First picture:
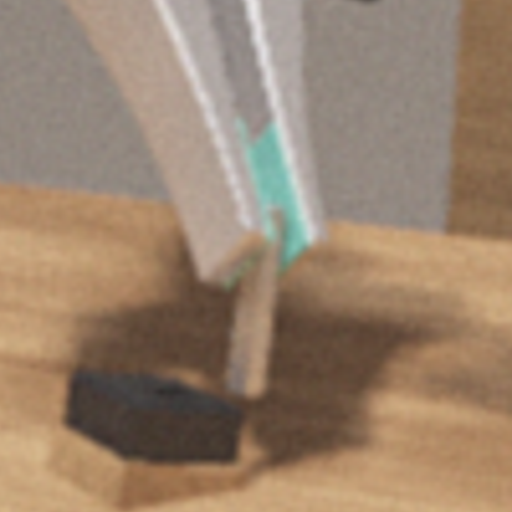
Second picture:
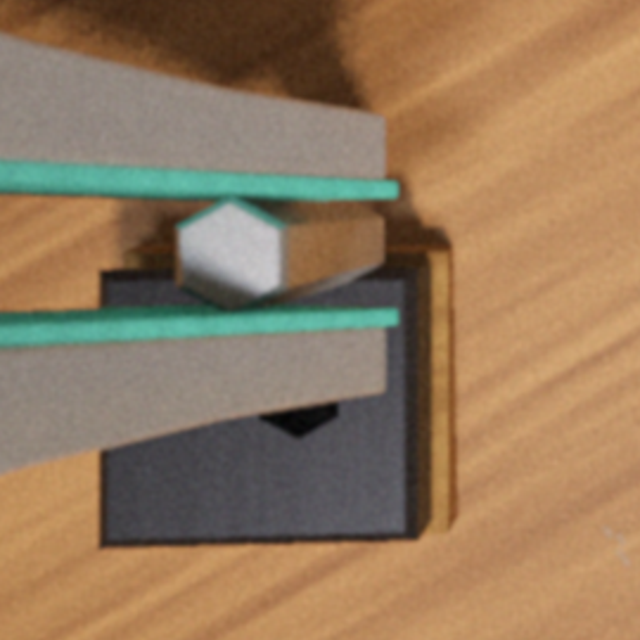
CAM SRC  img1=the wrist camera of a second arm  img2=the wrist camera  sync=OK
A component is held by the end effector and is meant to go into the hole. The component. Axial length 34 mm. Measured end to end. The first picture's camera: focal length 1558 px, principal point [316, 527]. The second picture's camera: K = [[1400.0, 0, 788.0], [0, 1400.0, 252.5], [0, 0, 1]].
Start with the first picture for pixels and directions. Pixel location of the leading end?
[244, 393]
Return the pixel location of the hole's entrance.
[171, 392]
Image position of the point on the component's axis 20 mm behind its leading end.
[257, 283]
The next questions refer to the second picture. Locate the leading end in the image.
[345, 239]
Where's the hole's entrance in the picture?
[298, 395]
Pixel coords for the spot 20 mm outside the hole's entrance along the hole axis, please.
[232, 424]
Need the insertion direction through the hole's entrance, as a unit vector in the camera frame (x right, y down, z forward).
[-0.12, 0.00, 0.99]
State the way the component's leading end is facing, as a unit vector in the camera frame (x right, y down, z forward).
[-0.12, -0.04, 0.99]
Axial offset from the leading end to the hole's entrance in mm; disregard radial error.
1.5 mm
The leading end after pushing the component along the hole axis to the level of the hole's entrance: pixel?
[349, 239]
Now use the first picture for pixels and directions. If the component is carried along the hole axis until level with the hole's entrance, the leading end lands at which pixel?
[242, 400]
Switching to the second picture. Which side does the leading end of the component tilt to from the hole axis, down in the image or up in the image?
Up
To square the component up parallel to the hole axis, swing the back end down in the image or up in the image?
Up
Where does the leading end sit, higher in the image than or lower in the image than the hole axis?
Higher
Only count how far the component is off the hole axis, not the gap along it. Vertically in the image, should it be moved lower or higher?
Lower
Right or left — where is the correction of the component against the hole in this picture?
Left
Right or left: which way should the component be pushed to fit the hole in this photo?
It should be pushed to the left.
